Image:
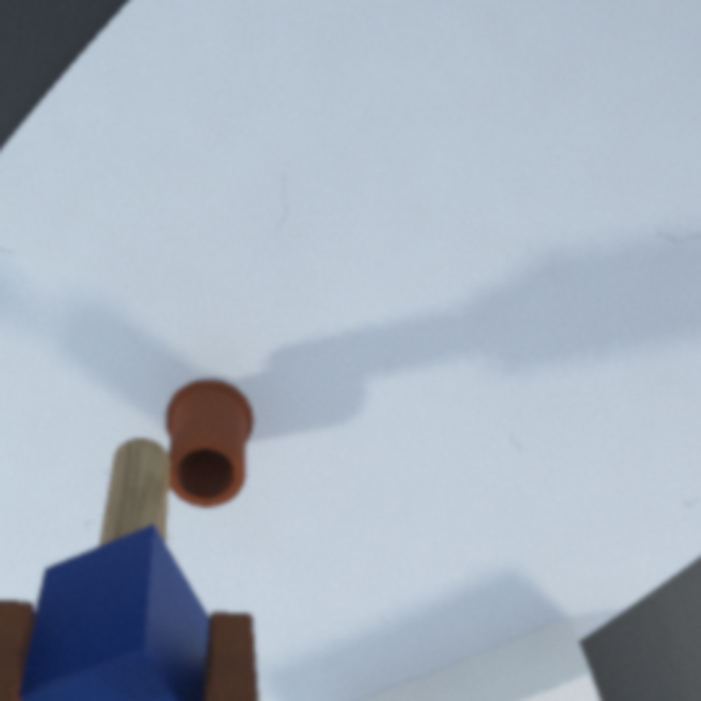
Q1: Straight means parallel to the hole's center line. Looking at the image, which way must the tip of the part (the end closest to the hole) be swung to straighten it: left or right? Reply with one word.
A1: right

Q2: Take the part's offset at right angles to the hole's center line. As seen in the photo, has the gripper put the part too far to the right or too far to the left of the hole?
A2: It has put it too far to the left.

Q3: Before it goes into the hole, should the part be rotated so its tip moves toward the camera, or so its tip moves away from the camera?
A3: It should be rotated so its tip moves toward the camera.

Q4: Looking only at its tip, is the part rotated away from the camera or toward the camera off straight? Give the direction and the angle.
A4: Away from the camera, 2°

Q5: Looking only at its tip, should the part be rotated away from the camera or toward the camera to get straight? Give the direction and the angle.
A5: Toward the camera, 2°

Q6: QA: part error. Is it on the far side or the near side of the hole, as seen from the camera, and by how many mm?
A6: Near side, 3 mm
